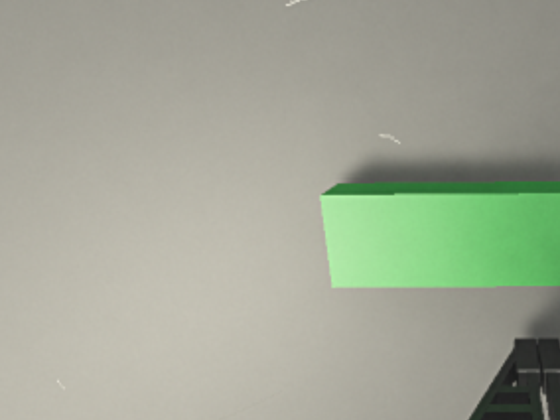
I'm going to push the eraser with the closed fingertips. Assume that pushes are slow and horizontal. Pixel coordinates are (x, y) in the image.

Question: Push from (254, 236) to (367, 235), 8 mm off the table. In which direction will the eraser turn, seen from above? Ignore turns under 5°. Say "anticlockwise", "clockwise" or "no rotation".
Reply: no rotation
